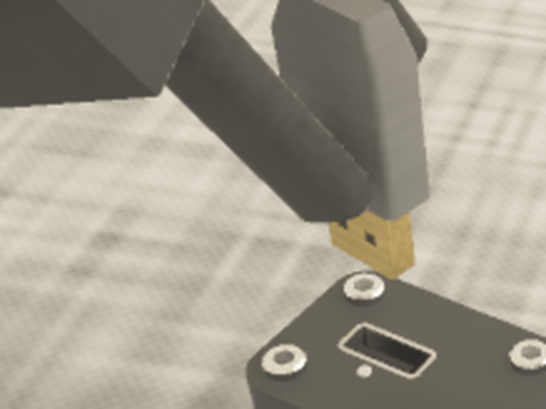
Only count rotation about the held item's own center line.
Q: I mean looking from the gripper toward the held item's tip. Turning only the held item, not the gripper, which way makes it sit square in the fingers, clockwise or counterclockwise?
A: counterclockwise
